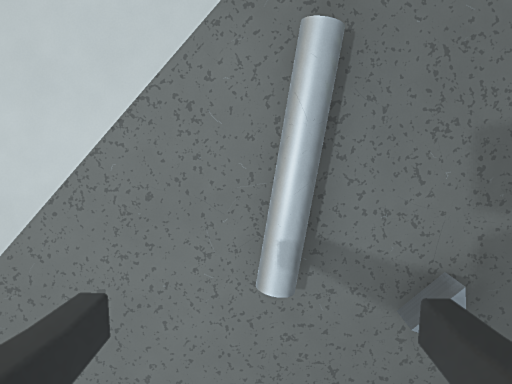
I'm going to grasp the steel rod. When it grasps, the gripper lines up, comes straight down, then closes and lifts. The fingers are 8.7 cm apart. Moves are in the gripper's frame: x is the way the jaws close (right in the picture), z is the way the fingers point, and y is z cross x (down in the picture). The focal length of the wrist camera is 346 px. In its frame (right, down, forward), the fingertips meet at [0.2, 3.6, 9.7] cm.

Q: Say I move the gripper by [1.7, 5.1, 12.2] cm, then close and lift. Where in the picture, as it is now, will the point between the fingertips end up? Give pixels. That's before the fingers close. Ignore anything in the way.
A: [289, 297]

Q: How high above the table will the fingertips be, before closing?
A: 1.9 cm

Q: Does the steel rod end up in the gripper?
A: No

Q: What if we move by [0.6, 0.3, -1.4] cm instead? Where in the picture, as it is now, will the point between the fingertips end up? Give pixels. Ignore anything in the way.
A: [288, 358]

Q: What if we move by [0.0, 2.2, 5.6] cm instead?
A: [262, 300]
